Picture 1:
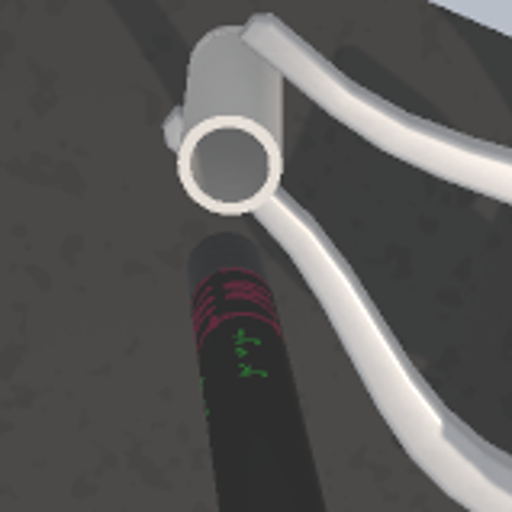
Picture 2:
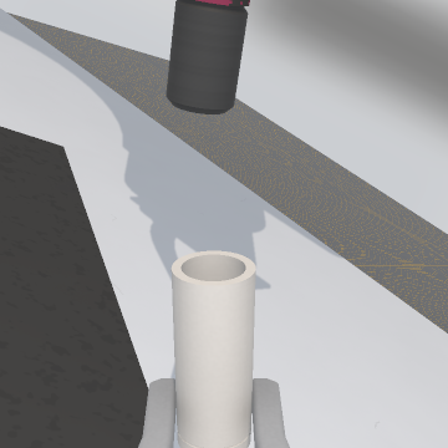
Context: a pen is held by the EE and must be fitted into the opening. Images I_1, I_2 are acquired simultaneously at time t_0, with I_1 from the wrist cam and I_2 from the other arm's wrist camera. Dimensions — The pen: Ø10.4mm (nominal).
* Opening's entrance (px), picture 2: (213, 267)

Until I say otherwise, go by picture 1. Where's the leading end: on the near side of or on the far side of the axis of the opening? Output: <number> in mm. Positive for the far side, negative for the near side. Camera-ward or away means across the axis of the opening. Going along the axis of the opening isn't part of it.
2.7
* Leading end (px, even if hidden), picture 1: (225, 268)

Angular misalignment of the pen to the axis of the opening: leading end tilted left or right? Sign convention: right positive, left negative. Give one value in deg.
-5

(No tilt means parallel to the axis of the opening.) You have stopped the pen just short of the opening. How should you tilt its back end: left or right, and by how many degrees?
Left, 5°
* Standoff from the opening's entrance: 27.3 mm
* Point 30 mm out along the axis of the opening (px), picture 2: (212, 85)
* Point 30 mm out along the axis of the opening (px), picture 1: (224, 258)
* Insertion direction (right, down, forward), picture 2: [0.00, 0.85, 0.52]
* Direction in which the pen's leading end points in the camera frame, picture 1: [-0.13, -0.51, 0.85]

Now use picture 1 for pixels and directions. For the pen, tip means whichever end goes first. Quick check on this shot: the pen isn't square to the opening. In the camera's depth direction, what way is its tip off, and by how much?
Away from the camera, 7°
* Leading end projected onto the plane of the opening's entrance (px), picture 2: (201, 271)
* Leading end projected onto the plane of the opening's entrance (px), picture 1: (230, 184)
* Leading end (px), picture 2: (199, 106)
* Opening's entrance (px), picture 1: (229, 165)
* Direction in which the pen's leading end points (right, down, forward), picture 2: [-0.14, 0.85, 0.52]

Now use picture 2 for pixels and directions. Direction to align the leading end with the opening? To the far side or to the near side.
Far side
